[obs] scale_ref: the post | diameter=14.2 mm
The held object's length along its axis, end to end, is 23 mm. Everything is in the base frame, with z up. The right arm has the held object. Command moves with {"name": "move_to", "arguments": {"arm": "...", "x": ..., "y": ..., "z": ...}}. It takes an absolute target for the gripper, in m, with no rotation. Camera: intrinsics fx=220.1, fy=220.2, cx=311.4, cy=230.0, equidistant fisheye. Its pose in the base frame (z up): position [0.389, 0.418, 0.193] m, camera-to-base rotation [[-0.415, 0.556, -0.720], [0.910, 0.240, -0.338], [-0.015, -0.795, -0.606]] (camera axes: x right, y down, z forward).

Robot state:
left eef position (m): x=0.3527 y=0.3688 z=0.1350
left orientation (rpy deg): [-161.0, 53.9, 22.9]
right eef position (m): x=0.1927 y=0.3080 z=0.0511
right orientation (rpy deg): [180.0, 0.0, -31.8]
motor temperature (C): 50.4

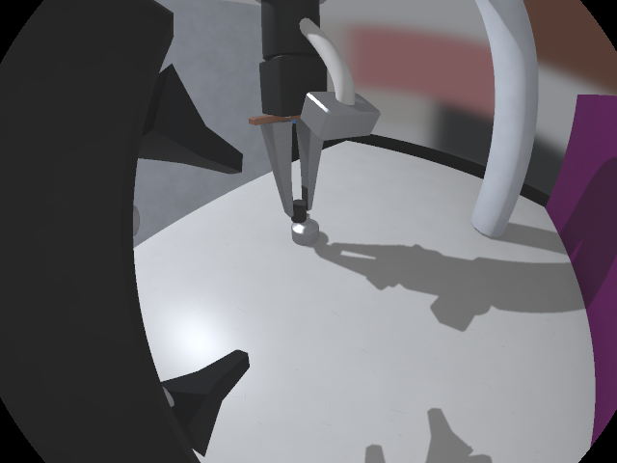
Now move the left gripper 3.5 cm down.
{"name": "move_to", "arguments": {"arm": "left", "x": 0.3527, "y": 0.3688, "z": 0.1000}}
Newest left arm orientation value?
[-161.0, 53.9, 22.9]
